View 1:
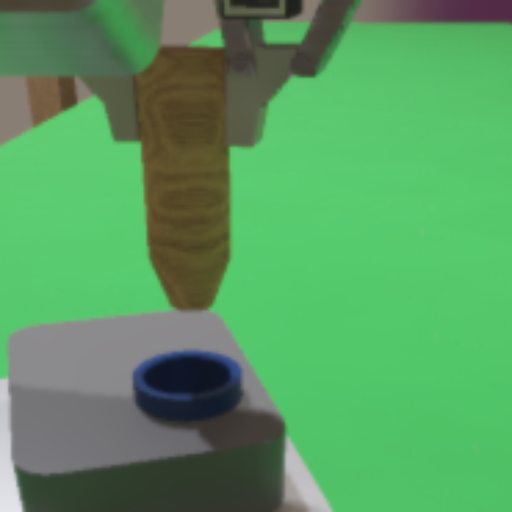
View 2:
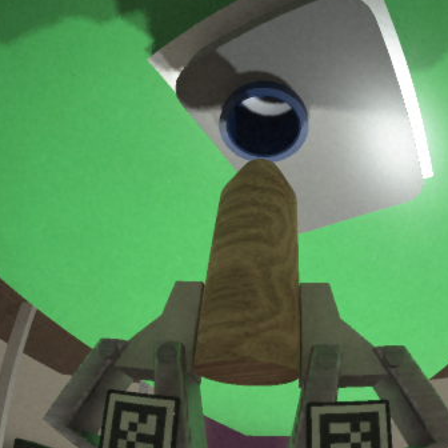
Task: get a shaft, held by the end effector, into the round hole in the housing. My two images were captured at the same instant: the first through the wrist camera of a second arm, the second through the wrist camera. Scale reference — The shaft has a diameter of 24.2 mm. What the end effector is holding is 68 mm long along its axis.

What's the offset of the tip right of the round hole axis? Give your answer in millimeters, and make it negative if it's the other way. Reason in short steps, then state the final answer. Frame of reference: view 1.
Tip at [191, 303], round hole at [187, 373]
Gap along the axis ≈ 19.7 mm
Pushed straight in, it lands at [195, 363]
Its miss has a component of 8.3 px right
Scale that way ≈ 3.24 px/mm
Offset = 8.3 / 3.24 = 2.6 mm
Answer: 2.6
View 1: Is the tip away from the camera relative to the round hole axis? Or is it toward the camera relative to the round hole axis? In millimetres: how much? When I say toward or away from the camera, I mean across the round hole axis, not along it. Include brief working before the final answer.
View 1: tip at [191, 303], round hole at [187, 373]
View 2: tip at [260, 173], round hole at [263, 127]
Let g be the gap along the axis, d the offset away from view 1's camera, and s the offset to the right in view 1
s ≈ 2.6 mm
In view 1 it looks 20.7 mm out along the axis: 0.9 g + 0.44 d = 20.7
In view 2 it looks 16.0 mm out along the axis: 0.49 g + 0.8 d + 0.35 s = 16.0
Solving: g = 19.7 mm, d = 6.8 mm
Answer: away, 6.8 mm
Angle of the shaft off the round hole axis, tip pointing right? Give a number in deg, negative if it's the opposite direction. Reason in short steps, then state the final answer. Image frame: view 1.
Tip at [191, 303]
50 mm back along its center line: [184, 124]
If it were straight, that would be at [181, 125]
The difference has a component of 2.9 px right
At about 3.76 px/mm, that's 2.9 / 3.76 = 0.8 mm
Its rear end leans asin(0.8 / 50) = 1° that way, so its tip points left
Answer: -1
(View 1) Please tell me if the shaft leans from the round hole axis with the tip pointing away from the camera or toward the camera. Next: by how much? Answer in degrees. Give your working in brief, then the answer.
If it were straight, the shaft would be seen about 69° from end-on
It's seen about 70° from end-on
Its rear end leans 70 - 69 = 1° away from the camera, so its tip points toward the camera
Answer: toward, 1°
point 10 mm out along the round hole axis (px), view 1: [185, 343]
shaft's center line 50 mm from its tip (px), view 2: [250, 304]
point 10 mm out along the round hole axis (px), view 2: [262, 141]
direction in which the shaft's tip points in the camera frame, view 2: [0.03, -0.87, 0.49]
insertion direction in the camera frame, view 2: [0.02, -0.85, 0.52]
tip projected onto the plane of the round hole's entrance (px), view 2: [263, 143]
